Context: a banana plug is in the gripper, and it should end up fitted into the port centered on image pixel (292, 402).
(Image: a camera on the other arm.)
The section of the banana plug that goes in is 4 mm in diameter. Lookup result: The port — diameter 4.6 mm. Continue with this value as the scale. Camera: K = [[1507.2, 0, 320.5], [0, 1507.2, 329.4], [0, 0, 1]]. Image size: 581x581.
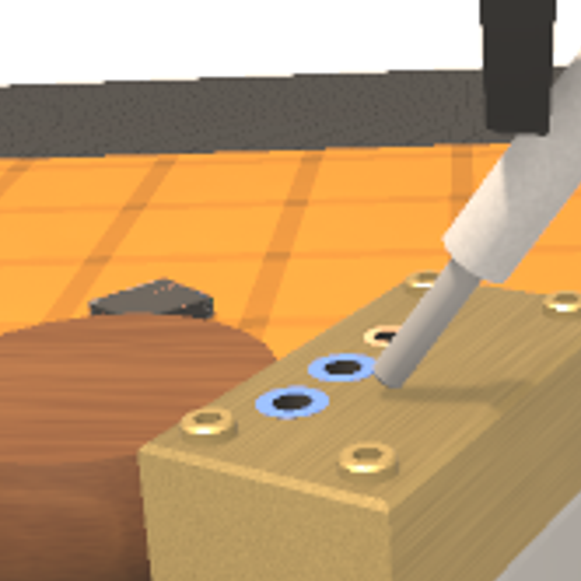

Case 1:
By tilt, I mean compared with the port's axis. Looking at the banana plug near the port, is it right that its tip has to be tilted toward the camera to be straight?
Yes

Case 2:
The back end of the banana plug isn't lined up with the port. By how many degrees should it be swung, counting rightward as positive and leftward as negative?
-34°

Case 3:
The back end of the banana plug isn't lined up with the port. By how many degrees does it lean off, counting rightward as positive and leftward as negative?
+34°

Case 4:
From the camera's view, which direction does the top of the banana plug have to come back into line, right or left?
Left

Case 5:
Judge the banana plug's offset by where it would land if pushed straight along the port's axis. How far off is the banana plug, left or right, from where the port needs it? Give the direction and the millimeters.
10 mm right

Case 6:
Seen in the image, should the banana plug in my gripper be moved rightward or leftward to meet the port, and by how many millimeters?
Leftward, 10 mm
